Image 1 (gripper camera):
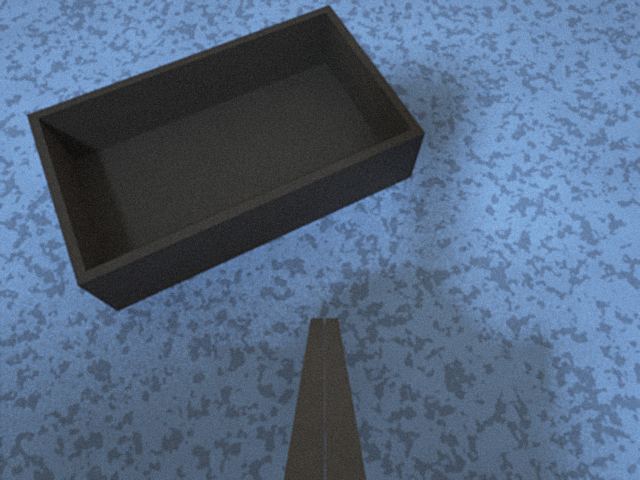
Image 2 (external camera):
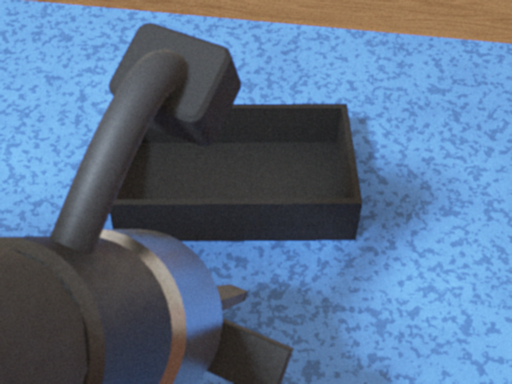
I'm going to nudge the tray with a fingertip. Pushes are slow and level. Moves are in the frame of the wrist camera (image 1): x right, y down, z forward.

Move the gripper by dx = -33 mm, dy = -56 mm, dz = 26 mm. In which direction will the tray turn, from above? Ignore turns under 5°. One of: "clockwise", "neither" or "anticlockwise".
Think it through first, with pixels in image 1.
The push goes from (324, 323) to (248, 185).
In image 1, it goes mostly up.
The center of mass is at (232, 154). Projected to the push's height, it's at (231, 150).
The push's line passes through the center of mass.
Pushing up, through the center of mass, slides it with almost no turn.
Answer: neither

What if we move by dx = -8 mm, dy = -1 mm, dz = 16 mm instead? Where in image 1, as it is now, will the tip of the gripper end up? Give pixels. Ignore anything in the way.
(305, 314)
